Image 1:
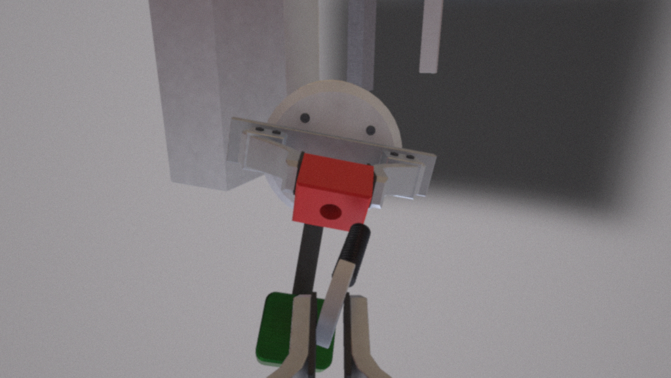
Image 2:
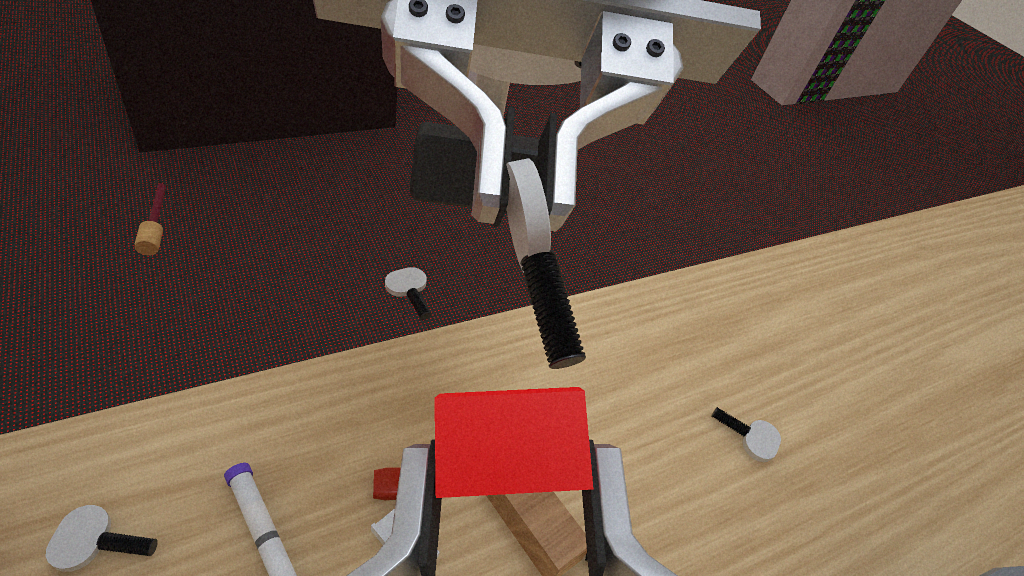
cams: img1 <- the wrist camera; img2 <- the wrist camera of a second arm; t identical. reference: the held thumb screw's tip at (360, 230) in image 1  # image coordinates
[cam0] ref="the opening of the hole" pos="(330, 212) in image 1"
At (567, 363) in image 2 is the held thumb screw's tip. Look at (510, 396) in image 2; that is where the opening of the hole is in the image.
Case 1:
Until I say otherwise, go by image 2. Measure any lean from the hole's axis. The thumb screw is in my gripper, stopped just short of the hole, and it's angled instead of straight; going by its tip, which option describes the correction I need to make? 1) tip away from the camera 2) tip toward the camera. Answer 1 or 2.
1
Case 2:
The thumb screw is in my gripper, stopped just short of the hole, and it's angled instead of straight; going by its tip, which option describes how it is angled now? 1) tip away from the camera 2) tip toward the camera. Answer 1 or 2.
2
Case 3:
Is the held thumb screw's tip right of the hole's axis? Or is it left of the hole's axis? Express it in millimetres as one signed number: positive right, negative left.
+11.8
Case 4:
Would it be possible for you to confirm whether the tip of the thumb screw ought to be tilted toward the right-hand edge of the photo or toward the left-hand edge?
It ought to be tilted toward the left-hand edge.
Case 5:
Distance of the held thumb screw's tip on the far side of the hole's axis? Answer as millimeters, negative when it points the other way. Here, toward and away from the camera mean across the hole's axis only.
+0.7
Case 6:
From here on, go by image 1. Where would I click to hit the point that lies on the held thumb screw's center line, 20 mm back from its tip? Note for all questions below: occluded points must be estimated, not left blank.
(346, 271)
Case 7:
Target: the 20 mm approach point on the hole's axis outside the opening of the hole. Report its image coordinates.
(323, 254)
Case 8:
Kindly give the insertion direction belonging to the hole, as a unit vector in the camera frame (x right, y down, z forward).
[0.11, -0.67, 0.73]
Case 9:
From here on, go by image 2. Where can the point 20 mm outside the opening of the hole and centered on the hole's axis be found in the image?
(505, 299)
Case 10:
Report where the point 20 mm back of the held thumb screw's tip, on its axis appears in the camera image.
(542, 273)
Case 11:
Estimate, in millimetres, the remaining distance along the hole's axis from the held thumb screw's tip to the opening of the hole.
6.1 mm
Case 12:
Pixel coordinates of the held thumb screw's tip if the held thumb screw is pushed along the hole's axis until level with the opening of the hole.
(570, 393)
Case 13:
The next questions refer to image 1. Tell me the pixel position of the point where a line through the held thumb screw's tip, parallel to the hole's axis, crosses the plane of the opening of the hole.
(361, 218)
